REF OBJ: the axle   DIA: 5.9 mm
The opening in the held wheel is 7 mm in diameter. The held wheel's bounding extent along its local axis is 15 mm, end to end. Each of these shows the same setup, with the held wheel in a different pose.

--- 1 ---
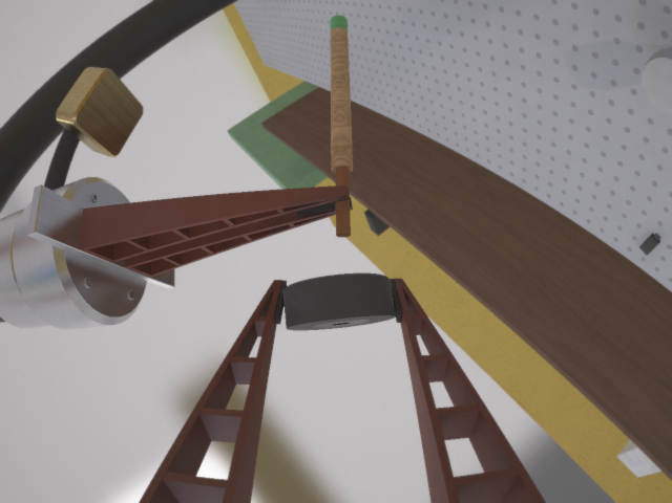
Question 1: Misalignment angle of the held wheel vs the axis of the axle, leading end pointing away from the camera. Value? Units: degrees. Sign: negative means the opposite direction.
0

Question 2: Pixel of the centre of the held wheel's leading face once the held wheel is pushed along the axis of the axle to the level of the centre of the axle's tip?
(336, 235)

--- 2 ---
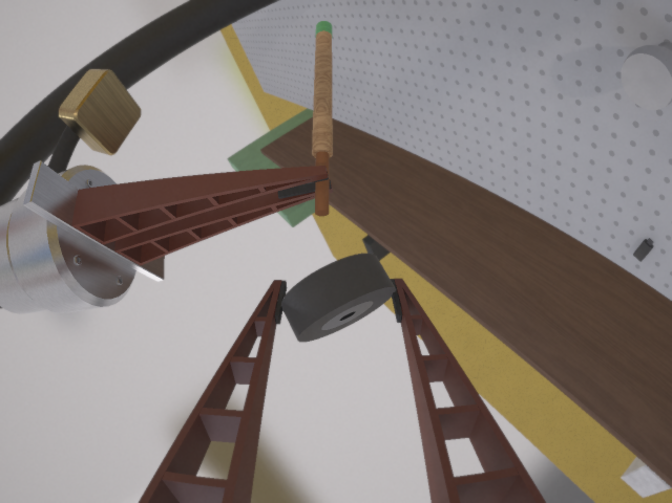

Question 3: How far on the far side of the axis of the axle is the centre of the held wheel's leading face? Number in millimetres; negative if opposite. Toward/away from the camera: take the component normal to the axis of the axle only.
0.0

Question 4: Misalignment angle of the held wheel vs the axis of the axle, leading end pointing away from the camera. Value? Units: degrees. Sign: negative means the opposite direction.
3

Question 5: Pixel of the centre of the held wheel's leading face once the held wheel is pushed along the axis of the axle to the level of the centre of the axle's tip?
(329, 213)

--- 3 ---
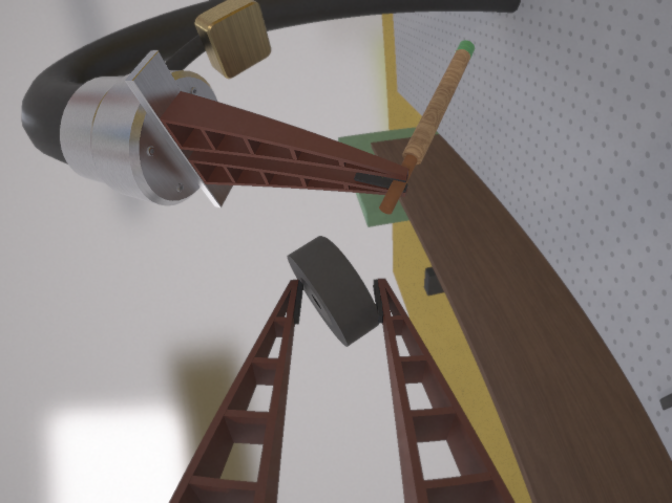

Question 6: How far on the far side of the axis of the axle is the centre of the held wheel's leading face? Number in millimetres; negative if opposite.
2.1

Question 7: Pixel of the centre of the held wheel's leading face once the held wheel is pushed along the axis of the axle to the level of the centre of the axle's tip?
(384, 212)

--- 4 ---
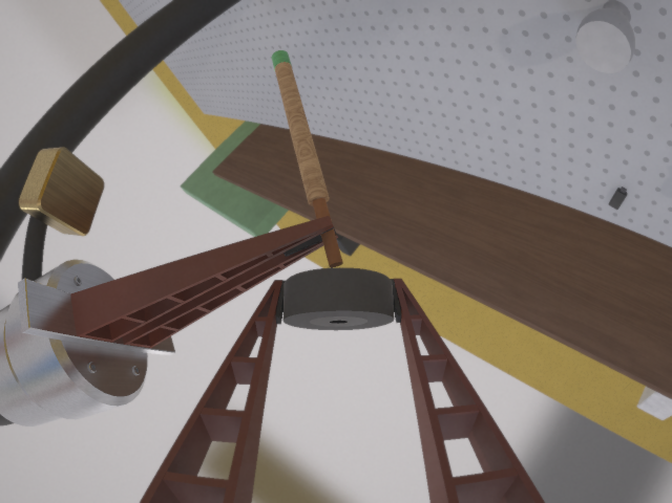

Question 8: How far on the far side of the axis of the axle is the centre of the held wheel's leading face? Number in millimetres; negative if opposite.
-4.2

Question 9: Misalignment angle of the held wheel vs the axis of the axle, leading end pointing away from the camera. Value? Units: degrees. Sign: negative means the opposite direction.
2

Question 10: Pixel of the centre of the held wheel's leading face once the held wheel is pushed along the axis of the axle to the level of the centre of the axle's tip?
(332, 262)

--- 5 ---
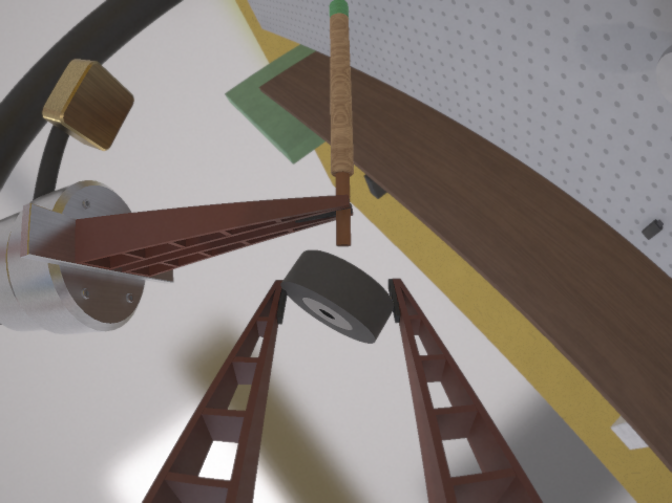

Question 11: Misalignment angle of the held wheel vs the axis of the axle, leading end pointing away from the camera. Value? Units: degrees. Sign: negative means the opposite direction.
16

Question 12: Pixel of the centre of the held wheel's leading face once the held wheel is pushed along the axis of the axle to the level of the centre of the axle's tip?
(346, 246)

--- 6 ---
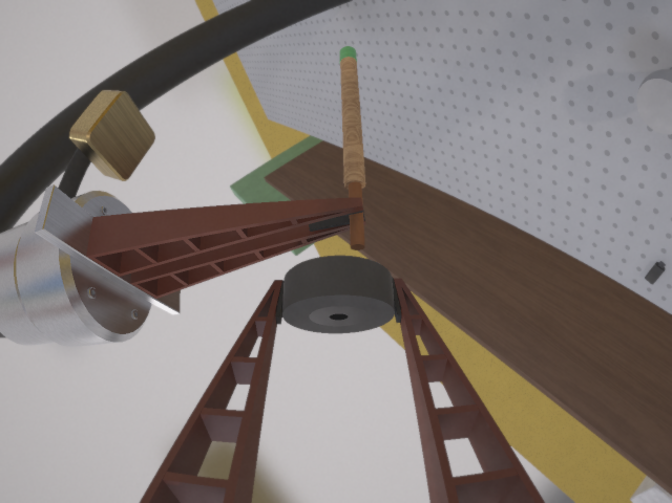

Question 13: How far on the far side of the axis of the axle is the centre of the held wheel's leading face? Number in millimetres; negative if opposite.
1.8

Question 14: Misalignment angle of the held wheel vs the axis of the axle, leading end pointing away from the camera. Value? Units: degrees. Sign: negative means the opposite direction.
5

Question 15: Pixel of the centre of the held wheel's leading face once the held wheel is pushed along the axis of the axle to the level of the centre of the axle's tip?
(337, 249)

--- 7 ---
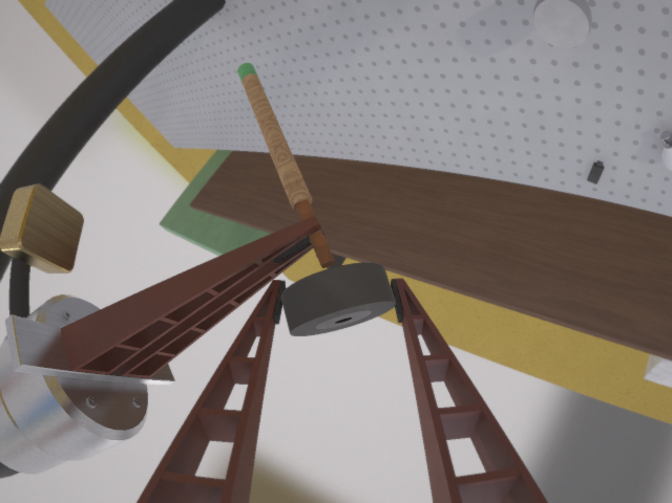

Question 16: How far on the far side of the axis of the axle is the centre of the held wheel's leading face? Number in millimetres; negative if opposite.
-0.3

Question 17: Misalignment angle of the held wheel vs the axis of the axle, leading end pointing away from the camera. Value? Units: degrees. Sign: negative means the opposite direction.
-1

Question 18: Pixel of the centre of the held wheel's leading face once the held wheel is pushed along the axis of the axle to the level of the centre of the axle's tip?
(325, 265)

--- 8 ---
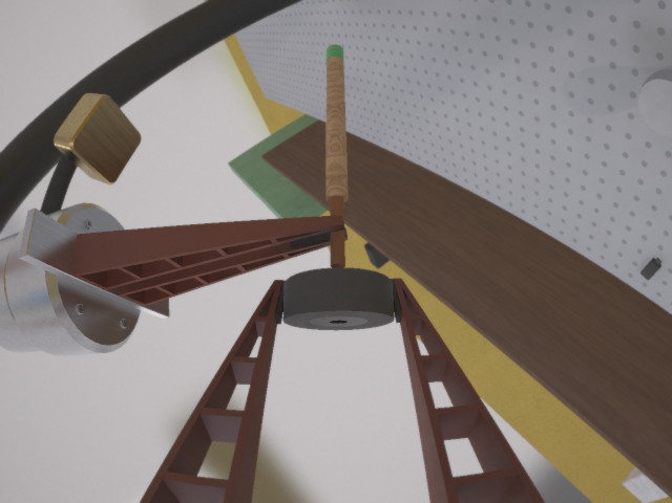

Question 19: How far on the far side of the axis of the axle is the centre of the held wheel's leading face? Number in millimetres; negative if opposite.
0.0

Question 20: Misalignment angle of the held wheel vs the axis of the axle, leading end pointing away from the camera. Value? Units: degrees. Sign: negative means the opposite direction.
0

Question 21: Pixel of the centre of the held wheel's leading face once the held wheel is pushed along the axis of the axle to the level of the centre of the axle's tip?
(337, 266)
